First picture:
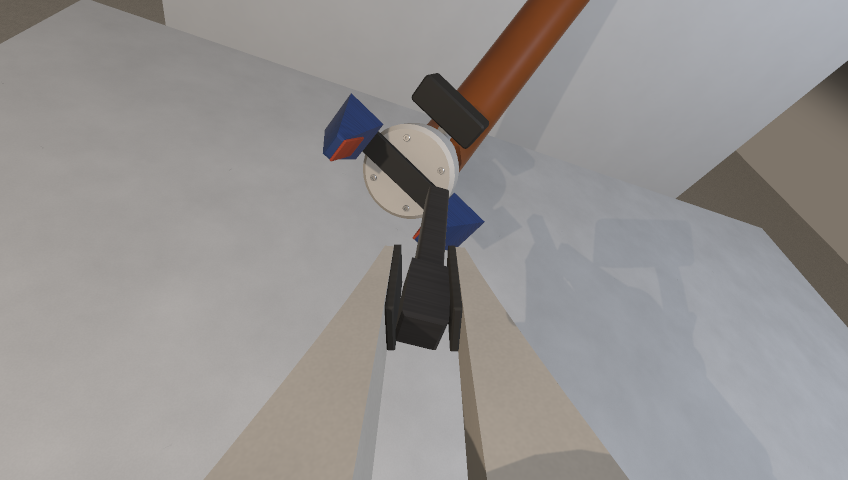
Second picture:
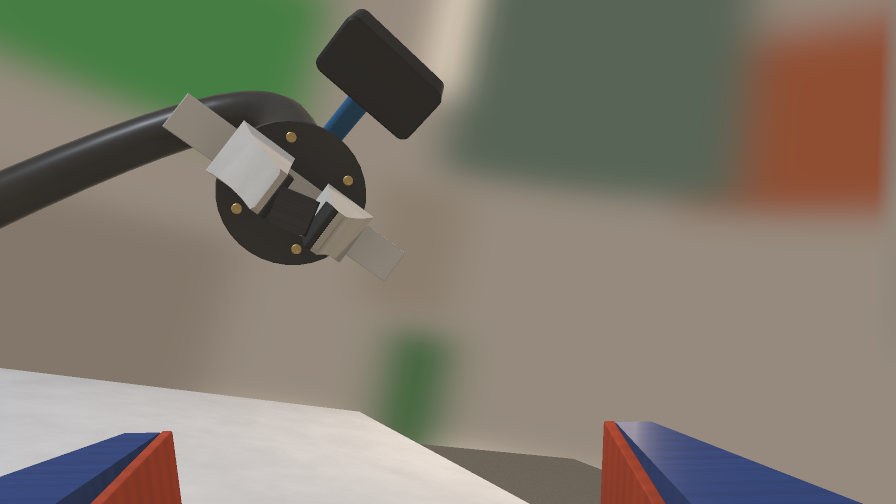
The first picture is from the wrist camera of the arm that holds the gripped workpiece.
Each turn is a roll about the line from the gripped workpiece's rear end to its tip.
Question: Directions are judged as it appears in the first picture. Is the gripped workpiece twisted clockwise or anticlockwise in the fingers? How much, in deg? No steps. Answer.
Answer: Clockwise, 14°
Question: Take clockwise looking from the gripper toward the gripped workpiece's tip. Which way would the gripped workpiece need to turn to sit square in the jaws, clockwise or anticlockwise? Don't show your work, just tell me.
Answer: Anticlockwise
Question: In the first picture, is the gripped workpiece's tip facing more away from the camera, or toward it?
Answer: Away
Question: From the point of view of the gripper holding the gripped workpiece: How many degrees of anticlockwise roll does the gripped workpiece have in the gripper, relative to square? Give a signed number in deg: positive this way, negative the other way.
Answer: -14
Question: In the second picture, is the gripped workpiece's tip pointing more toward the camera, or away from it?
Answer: Toward
